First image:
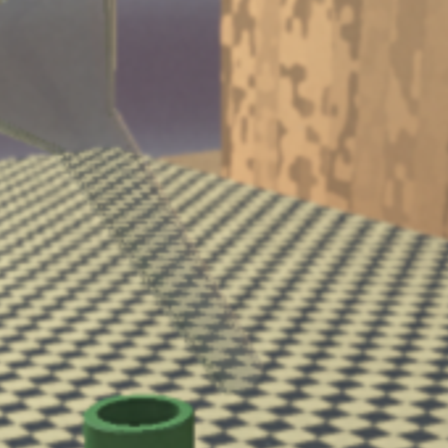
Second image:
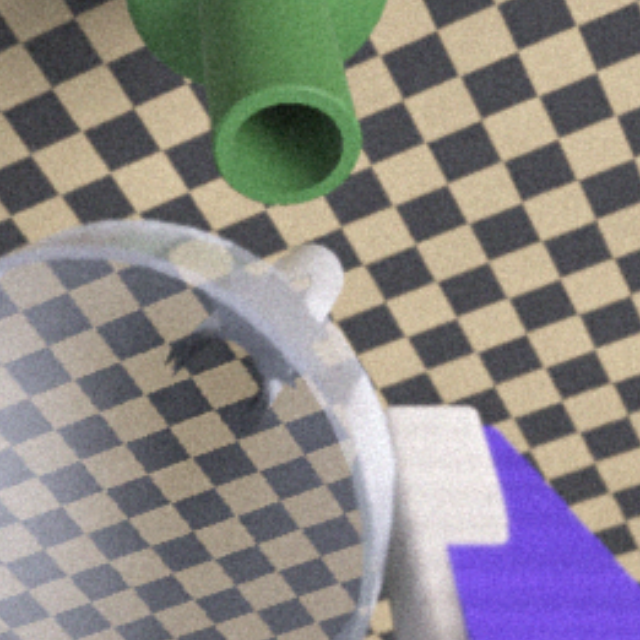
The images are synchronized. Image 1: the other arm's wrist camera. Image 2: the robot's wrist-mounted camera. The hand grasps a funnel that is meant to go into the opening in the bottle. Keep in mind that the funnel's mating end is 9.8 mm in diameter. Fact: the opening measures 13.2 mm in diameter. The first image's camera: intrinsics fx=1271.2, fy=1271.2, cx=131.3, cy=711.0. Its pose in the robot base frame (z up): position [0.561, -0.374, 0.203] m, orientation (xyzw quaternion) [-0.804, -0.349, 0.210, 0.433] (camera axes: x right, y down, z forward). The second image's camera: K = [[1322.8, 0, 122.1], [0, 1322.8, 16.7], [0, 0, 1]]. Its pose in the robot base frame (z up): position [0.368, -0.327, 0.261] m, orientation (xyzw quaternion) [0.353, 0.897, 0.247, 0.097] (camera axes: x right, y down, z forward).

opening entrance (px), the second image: [287, 148]
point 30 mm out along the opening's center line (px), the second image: [320, 332]

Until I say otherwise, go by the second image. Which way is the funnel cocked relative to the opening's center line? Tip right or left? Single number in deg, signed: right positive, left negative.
12
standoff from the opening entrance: 4.1 mm

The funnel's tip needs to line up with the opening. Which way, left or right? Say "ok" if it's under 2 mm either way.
ok
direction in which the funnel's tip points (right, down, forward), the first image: [0.50, 0.52, 0.69]

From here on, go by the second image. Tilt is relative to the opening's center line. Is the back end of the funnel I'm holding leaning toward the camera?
Yes.

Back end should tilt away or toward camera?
away
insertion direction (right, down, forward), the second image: [0.00, -0.51, 0.86]
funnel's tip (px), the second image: [310, 276]
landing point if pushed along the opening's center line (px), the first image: [239, 401]
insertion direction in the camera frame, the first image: [0.04, 0.84, 0.54]
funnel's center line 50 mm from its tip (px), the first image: [67, 104]
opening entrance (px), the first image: [138, 411]

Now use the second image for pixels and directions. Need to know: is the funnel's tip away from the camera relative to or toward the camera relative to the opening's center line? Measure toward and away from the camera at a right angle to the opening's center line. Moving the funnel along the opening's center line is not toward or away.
away

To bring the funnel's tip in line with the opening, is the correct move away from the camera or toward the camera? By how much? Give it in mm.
toward, 16.3 mm
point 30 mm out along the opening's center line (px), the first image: [131, 208]
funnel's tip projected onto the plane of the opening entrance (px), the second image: [306, 253]
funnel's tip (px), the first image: [240, 375]

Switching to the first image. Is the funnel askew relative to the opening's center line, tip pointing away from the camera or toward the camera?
away

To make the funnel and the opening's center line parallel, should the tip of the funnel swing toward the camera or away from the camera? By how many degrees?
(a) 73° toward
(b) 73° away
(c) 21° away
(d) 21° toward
d
